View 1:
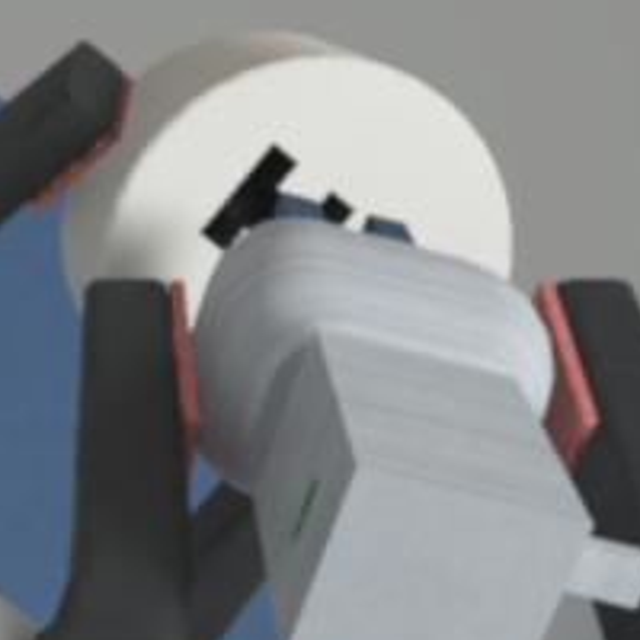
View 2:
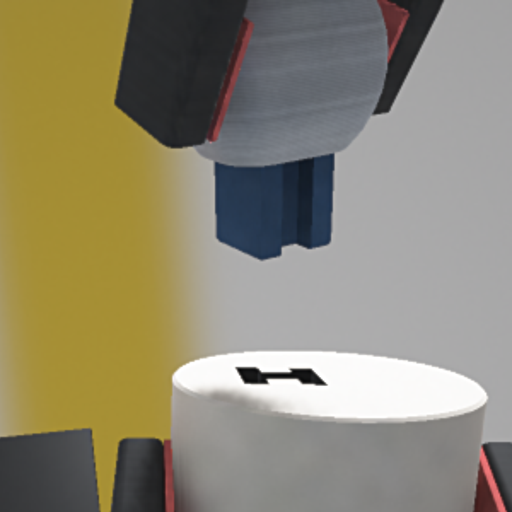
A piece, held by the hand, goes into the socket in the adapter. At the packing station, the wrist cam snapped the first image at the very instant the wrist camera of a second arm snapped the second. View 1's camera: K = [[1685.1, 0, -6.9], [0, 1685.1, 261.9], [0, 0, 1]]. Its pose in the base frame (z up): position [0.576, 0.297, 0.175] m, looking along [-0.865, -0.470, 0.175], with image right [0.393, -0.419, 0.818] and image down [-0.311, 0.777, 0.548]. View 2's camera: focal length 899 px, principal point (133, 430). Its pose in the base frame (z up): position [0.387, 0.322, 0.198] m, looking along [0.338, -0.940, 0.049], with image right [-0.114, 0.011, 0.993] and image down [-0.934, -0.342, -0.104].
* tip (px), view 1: (322, 262)
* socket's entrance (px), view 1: (277, 221)
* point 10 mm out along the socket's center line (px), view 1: (310, 245)
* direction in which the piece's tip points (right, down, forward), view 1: [0.05, -0.38, 0.92]
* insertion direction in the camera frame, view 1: [-0.15, -0.26, 0.95]
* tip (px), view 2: (272, 243)
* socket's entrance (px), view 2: (279, 375)
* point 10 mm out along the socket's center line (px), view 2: (283, 309)
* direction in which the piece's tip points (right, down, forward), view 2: [0.07, 0.87, 0.48]
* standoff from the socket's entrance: 19.6 mm
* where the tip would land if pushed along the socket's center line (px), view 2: (264, 376)
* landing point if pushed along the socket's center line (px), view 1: (258, 213)
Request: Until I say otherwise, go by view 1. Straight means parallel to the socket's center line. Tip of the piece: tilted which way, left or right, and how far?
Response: 12° to the right
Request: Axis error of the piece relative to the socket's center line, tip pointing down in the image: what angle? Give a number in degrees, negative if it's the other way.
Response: -7
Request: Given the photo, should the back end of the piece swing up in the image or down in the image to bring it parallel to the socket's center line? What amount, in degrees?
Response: 7° up
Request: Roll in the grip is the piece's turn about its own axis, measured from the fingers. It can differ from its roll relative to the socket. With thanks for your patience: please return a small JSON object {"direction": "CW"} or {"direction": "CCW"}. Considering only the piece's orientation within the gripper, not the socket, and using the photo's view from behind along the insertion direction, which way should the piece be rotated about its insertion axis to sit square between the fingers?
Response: {"direction": "CCW"}
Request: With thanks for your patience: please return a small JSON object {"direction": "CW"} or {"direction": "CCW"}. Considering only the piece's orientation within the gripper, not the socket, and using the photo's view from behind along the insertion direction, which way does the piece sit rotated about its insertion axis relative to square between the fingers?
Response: {"direction": "CW"}
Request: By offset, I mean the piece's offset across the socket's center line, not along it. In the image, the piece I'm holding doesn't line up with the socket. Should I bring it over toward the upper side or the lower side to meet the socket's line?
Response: lower
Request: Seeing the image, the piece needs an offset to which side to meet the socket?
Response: The right
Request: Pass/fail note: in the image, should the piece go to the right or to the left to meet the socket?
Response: To the right
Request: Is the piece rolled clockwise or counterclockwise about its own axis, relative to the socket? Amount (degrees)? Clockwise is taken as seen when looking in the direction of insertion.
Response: 25° counterclockwise
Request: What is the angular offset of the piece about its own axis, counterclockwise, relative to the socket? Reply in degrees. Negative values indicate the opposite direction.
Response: 25
